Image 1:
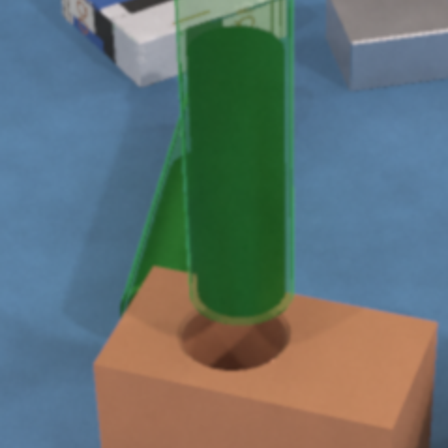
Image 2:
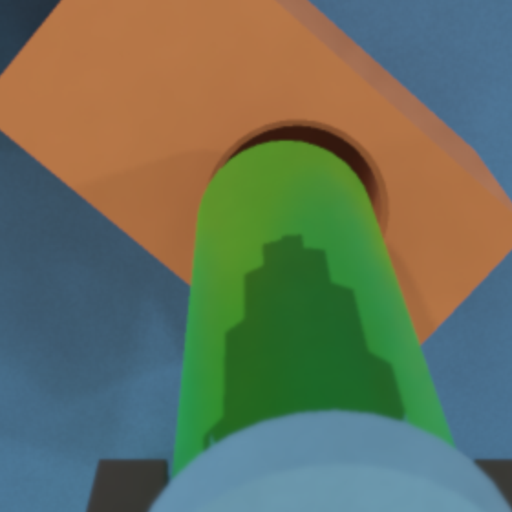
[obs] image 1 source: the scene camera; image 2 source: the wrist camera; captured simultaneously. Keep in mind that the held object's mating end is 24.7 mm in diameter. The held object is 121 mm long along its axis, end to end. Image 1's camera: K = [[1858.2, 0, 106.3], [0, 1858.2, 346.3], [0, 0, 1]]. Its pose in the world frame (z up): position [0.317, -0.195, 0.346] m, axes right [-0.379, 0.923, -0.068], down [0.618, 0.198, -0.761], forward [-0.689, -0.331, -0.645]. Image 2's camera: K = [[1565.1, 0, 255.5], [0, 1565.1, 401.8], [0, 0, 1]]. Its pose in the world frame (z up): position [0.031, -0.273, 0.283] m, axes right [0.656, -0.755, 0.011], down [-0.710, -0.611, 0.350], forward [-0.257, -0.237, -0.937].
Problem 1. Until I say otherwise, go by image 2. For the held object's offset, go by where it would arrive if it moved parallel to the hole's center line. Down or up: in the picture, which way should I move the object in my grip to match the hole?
down
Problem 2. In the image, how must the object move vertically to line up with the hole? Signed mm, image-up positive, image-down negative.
-0.7 mm
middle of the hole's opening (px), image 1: (233, 333)
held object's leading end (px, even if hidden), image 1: (241, 295)
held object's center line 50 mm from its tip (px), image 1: (236, 117)
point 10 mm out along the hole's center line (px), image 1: (232, 301)
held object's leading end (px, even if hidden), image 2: (285, 227)
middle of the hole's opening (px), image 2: (296, 212)
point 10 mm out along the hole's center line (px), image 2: (298, 229)
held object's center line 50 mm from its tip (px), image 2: (298, 338)
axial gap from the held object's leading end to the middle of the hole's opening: 11.7 mm
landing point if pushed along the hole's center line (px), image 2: (282, 207)
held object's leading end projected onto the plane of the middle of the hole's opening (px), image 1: (242, 333)
